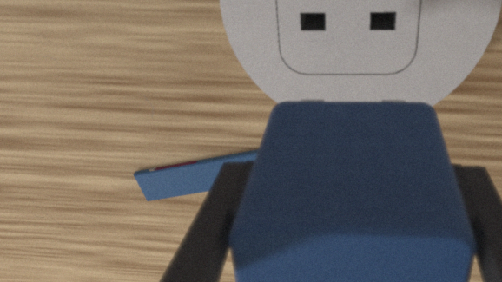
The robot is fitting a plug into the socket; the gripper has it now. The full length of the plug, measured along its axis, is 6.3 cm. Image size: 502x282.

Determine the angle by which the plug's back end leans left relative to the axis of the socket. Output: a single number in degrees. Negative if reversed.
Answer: 0
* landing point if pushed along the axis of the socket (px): [353, 63]
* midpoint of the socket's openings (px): [347, 21]

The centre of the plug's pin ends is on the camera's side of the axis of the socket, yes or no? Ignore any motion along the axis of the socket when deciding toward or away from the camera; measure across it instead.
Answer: no

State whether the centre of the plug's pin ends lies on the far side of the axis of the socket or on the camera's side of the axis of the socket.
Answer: far side
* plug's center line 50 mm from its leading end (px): [350, 222]
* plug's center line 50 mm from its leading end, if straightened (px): [350, 222]
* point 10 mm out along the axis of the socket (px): [347, 31]
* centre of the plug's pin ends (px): [352, 105]
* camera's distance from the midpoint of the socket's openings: 15.9 cm
